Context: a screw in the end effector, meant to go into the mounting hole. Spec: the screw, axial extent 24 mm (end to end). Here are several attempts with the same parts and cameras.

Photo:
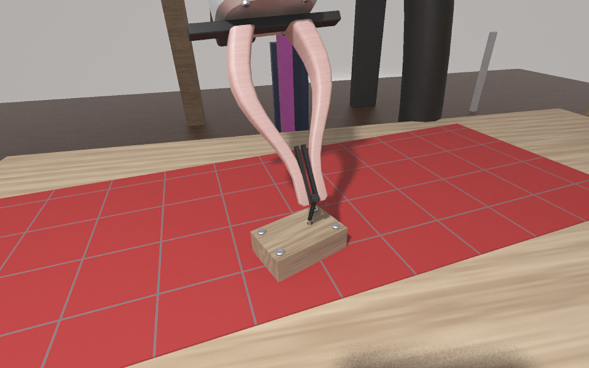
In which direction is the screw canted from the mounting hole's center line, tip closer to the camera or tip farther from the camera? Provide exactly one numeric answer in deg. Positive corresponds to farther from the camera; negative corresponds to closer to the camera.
18
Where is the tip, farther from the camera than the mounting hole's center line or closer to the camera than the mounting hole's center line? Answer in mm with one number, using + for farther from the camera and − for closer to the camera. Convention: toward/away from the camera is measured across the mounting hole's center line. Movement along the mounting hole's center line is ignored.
-2.9
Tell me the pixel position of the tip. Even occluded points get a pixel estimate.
[309, 219]

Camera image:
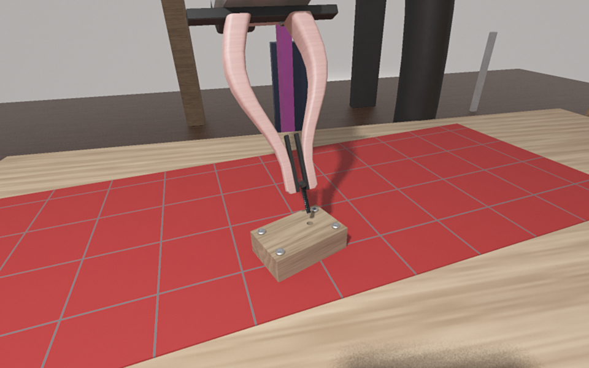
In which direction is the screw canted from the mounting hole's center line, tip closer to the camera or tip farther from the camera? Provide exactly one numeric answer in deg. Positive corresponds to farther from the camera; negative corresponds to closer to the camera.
2
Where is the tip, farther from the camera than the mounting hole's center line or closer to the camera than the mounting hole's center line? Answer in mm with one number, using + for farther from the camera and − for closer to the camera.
1.3
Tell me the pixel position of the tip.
[308, 212]

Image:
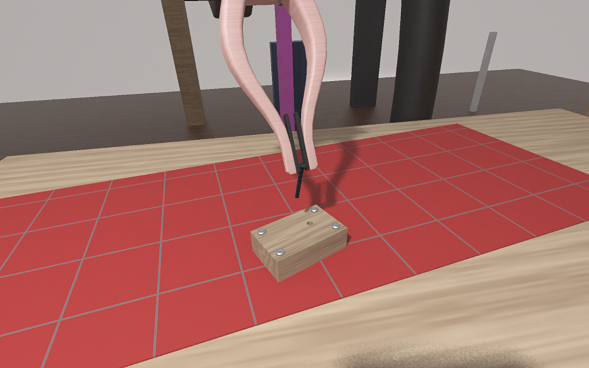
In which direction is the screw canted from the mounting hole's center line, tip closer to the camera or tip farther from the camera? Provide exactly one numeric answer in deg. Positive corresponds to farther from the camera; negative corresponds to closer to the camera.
-8
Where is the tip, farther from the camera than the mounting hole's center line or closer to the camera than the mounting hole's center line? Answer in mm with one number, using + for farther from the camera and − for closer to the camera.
-0.3
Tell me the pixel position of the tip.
[296, 197]

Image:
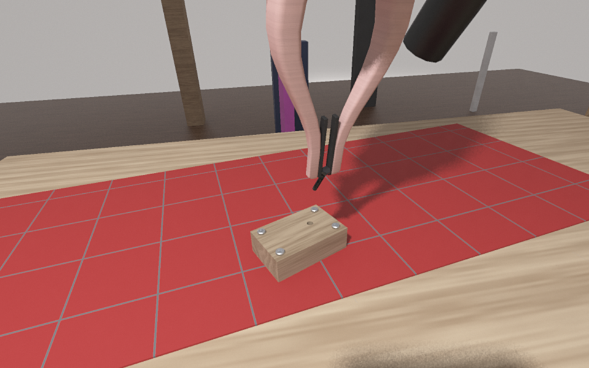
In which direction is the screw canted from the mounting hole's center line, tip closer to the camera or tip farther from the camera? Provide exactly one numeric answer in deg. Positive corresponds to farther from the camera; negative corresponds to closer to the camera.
32
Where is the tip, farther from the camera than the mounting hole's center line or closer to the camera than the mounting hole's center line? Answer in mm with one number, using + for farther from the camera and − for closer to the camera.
-2.2
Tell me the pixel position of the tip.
[314, 188]
